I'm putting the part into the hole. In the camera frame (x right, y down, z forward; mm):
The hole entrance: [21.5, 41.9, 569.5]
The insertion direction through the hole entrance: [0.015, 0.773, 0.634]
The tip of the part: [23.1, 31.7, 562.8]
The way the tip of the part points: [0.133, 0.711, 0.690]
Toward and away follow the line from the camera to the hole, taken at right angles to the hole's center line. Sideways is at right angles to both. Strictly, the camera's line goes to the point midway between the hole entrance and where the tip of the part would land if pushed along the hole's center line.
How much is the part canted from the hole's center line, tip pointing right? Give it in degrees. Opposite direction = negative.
7

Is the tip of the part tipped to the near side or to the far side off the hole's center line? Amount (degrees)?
5° to the far side

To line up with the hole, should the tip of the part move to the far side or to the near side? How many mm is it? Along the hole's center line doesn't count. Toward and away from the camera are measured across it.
1.4 mm to the near side

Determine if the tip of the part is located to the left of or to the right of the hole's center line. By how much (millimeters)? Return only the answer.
1.7 mm right
